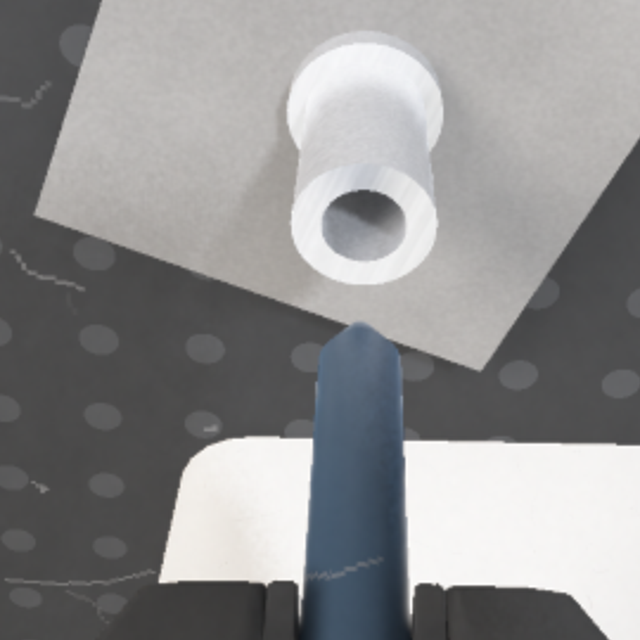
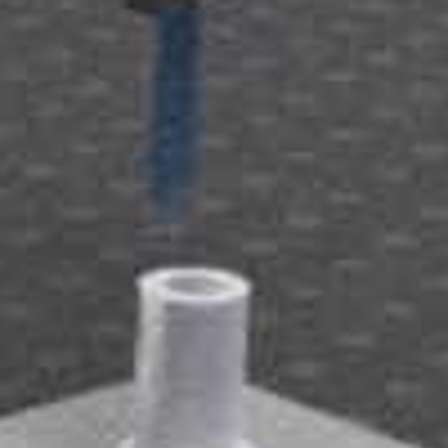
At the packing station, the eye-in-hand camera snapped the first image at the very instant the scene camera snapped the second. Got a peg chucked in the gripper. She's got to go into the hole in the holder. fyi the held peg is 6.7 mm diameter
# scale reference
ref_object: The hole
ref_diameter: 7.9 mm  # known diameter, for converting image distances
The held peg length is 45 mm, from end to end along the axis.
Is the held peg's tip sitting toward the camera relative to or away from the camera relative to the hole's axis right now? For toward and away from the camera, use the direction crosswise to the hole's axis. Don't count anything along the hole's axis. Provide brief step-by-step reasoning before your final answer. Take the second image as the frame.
The second image: tip at (166, 205), hole at (194, 285)
The first image: tip at (360, 330), hole at (363, 226)
Let g be the gap along the axis, d the offset away from the second image's camera, and s the offset to the right in the second image
s ≈ -3.7 mm
In the second image it looks 9.6 mm out along the axis: 0.95 g + 0.31 d = 9.6
In the first image it looks -0.2 mm across the axis (right is positive): -0.93 d - 0.37 s = -0.2
Solving: g = 9.6 mm, d = 1.7 mm
Answer: away
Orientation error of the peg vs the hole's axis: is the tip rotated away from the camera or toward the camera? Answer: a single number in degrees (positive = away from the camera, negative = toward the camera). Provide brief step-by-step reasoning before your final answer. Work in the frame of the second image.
Tip at (166, 205)
20 mm back along its center line: (172, 47)
If it were straight, that would be at (172, 47)
The difference has a component of 0.0 px away from the camera
At about 2.19 px/mm, that's 0.0 / 2.19 = 0.0 mm
Its tail end leans asin(0.0 / 20) = 0° that way
Answer: 0
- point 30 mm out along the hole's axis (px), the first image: (360, 492)
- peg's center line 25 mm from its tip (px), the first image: (356, 597)
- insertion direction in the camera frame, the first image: [0.01, -0.51, 0.86]
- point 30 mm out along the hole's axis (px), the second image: (203, 48)
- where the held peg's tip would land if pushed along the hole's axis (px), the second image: (163, 279)
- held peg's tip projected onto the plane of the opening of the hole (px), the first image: (361, 263)
